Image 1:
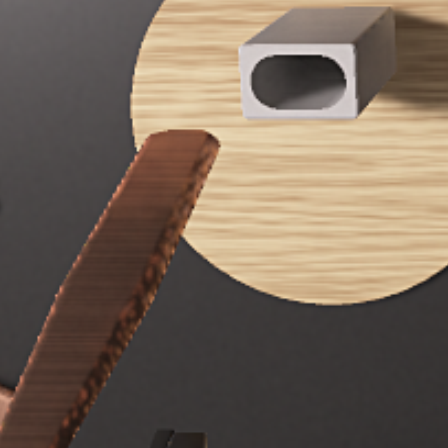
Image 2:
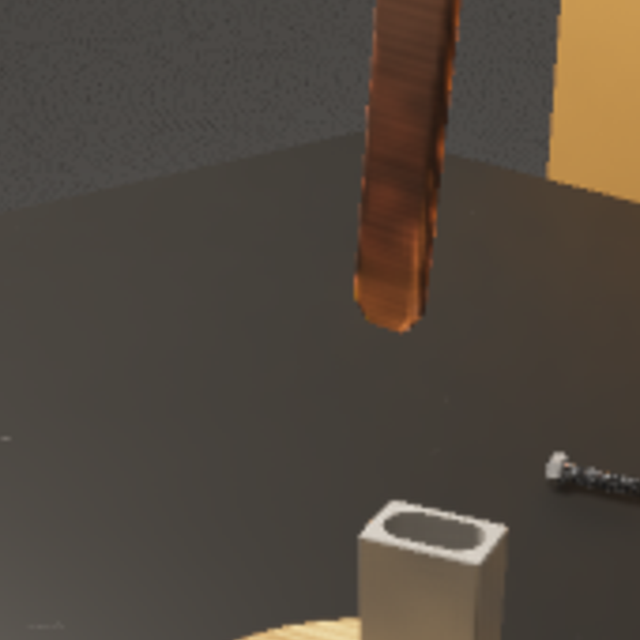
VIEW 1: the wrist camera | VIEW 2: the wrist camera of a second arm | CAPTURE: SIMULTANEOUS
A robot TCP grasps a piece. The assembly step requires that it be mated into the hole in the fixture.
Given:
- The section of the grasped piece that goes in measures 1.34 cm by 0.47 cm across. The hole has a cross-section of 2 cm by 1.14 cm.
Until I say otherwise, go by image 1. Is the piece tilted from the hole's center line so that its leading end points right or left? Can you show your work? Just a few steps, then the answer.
Leading end at [186, 136]
50 mm back along its center line: [120, 267]
If it were straight, that would be at [74, 230]
The difference has a component of 42.8 px right
At about 6.56 px/mm, that's 42.8 / 6.56 = 6.5 mm
Its tail end leans asin(6.5 / 50) = 7° that way, so its leading end points left
Final answer: left
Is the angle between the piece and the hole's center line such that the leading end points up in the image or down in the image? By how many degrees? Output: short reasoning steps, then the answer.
Leading end at [186, 136]
50 mm back along its center line: [120, 267]
If it were straight, that would be at [74, 230]
The difference has a component of 37.2 px down in the image
At about 6.52 px/mm, that's 37.2 / 6.52 = 5.7 mm
Its tail end leans asin(5.7 / 50) = 7° that way, so its leading end points up in the image
Final answer: 7° up
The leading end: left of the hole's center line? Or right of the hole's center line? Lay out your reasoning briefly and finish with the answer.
Leading end at [186, 136], hole at [298, 82]
Gap along the axis ≈ 39.1 mm
Pushed straight in, it lands at [249, 84]
Its miss has a component of 48.8 px left
Scale that way ≈ 4.79 px/mm
Offset = 48.8 / 4.79 = 10.2 mm
Final answer: left
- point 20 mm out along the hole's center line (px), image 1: [271, 107]
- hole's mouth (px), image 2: [434, 530]
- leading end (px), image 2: [387, 323]
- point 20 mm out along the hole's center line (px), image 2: [438, 433]
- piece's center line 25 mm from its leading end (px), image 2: [400, 188]
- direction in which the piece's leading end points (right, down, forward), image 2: [-0.09, 0.76, 0.65]
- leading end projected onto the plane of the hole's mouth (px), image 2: [383, 520]
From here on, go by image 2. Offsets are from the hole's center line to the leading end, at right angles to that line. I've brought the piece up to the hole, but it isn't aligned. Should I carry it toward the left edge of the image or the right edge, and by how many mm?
The right edge, 9.6 mm
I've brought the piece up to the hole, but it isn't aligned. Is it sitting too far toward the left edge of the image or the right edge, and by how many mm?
The left edge, 9.6 mm
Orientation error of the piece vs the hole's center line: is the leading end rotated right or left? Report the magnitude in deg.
4° left
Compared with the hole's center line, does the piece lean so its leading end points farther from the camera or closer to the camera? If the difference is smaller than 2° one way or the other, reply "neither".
farther
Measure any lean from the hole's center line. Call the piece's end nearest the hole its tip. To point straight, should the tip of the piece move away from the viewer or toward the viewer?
toward
